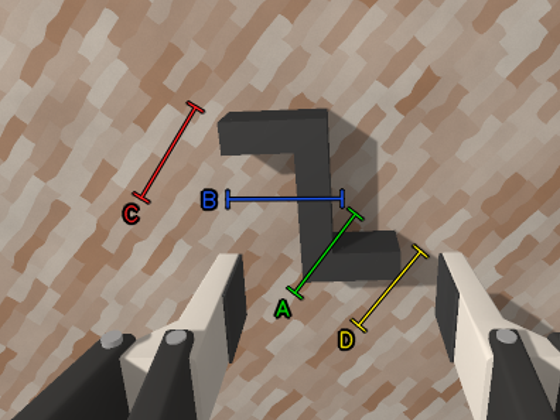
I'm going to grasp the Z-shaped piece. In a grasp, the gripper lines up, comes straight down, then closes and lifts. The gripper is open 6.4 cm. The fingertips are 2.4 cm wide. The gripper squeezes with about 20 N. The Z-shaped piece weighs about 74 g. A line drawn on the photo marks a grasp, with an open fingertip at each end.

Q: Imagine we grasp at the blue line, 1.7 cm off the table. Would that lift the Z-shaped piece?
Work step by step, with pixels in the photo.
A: Open fingertips: (227, 199) and (342, 198)
Way in: clear.
The fingers overlap it by 1.1 cm from their tips.
Width at the pads: 1.7 cm
Once gripped, the pads press on it head-on.
Weight: about 74 g
Center of mass: (315, 196), 0.0 cm horizontally from the middle of where it's gripped
The pads can hold that.
Answer: Yes
